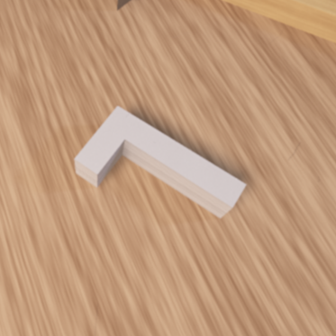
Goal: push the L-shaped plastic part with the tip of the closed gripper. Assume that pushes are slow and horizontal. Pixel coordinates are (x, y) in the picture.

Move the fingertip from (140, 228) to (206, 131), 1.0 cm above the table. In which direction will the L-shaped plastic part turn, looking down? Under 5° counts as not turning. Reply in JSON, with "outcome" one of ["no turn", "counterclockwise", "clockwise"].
{"outcome": "counterclockwise"}
